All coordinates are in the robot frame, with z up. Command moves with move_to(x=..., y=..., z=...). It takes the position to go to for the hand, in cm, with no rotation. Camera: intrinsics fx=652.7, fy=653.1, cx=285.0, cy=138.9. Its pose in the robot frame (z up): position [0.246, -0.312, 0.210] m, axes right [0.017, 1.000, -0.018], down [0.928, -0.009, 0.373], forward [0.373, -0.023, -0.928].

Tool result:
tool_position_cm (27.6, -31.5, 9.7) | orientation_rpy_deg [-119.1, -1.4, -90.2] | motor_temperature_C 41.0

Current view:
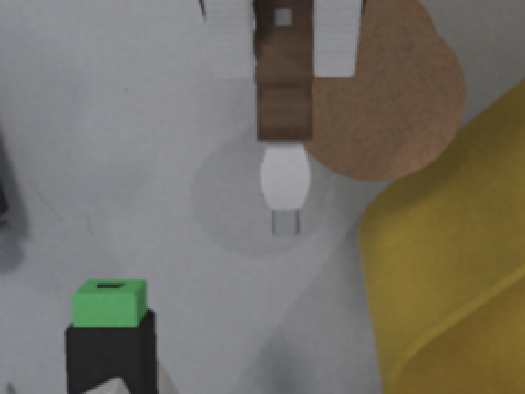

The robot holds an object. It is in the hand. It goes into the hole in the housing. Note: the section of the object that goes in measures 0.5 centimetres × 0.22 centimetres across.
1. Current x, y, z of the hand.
(27.6, -31.5, 9.7)
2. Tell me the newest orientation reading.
[-119.1, -1.4, -90.2]
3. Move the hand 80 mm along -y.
move_to(x=27.6, y=-39.5, z=9.7)
